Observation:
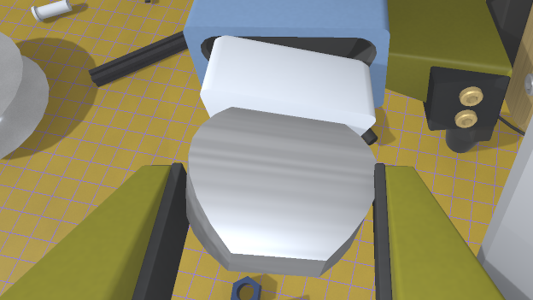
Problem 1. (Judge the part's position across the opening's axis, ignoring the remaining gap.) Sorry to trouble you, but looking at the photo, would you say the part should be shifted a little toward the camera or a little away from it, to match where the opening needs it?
away

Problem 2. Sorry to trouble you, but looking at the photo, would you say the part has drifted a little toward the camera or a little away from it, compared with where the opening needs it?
toward

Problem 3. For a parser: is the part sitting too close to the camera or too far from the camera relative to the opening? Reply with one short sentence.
It is too close to the camera.

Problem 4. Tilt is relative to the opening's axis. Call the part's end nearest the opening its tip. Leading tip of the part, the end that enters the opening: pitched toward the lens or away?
Away

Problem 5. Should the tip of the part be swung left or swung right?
It should be swung right.

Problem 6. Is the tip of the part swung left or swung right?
It's swung left.

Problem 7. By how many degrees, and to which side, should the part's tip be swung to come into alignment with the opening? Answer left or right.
2 degrees, right

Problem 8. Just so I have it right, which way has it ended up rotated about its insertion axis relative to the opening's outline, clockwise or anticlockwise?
Clockwise

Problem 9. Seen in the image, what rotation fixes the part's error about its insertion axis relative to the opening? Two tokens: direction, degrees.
anticlockwise 15
